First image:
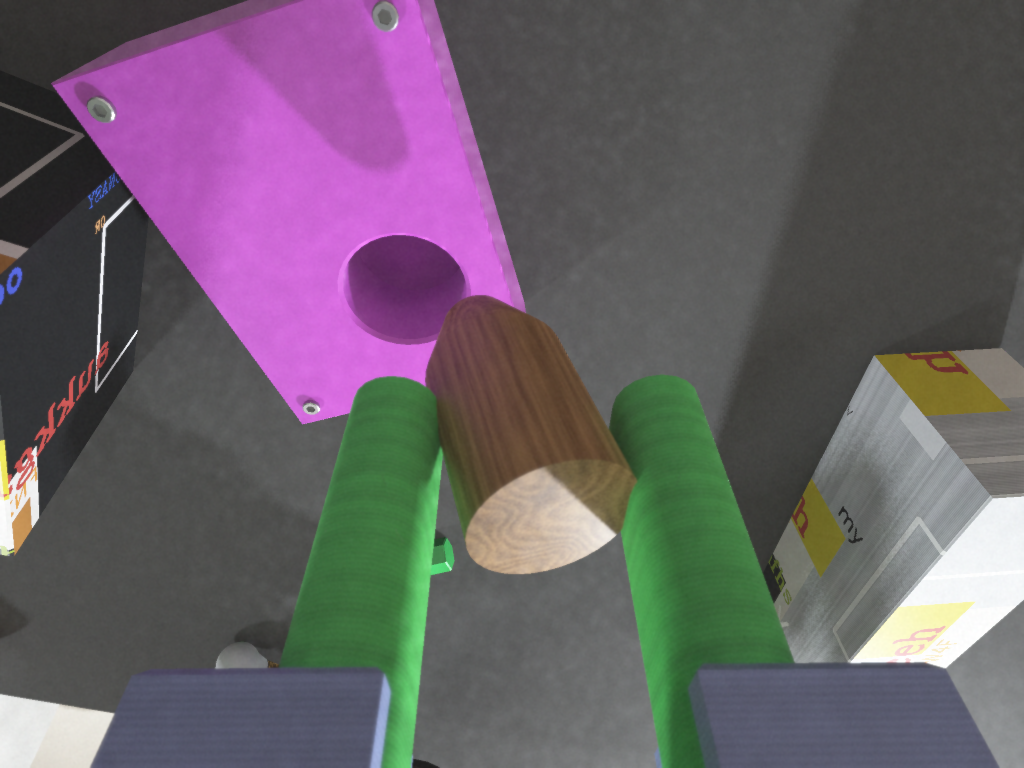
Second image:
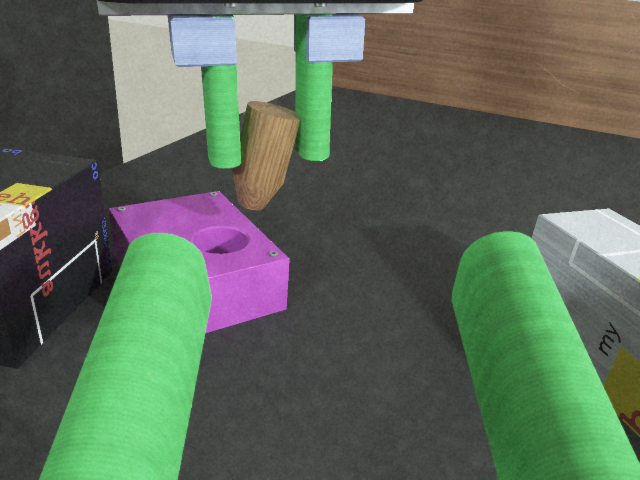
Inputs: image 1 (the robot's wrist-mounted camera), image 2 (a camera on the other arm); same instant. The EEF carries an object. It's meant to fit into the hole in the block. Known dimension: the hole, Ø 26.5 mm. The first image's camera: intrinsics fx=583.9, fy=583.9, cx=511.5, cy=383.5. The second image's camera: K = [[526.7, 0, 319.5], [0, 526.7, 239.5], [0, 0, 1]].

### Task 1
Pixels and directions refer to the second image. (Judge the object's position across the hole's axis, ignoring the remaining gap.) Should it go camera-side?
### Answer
Yes.
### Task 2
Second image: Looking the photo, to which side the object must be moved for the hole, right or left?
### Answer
Left
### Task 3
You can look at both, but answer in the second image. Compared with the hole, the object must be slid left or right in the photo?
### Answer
Left
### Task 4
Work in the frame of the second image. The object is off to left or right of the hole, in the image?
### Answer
Right
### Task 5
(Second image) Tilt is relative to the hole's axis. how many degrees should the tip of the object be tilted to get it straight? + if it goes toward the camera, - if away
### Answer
-2°
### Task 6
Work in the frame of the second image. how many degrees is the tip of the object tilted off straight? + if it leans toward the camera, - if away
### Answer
+2°
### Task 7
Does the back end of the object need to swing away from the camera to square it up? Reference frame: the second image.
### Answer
No
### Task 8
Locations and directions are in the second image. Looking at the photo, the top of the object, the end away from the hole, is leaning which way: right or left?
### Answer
right
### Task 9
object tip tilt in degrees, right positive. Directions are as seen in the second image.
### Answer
-12
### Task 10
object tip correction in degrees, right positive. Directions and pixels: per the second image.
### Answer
12
